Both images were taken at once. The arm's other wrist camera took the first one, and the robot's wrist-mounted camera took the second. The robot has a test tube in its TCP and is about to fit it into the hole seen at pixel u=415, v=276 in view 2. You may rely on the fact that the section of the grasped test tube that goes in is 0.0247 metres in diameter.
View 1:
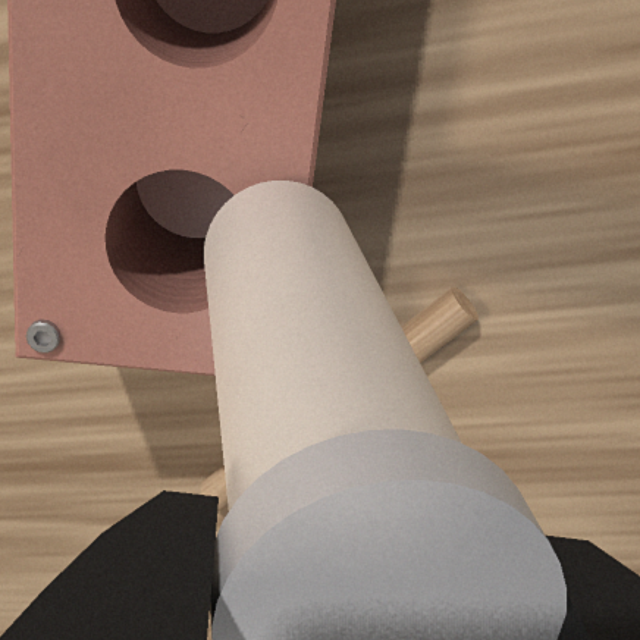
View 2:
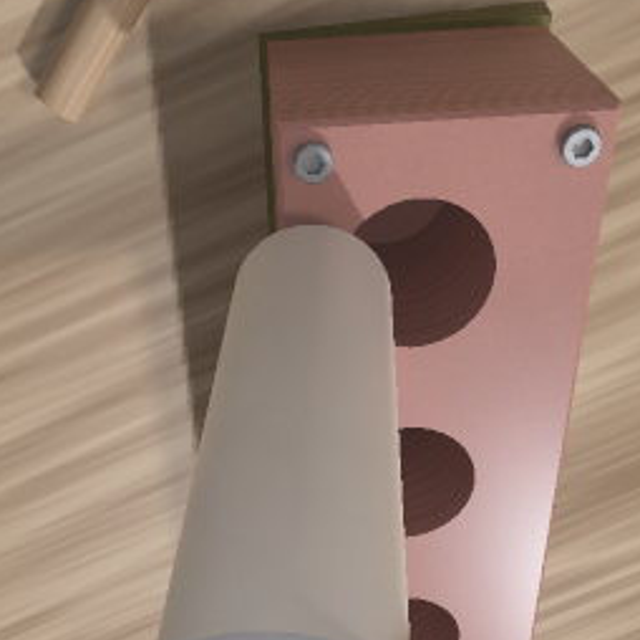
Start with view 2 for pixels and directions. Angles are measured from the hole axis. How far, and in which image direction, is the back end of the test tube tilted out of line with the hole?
5° to the left
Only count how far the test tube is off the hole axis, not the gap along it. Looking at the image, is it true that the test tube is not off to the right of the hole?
Yes
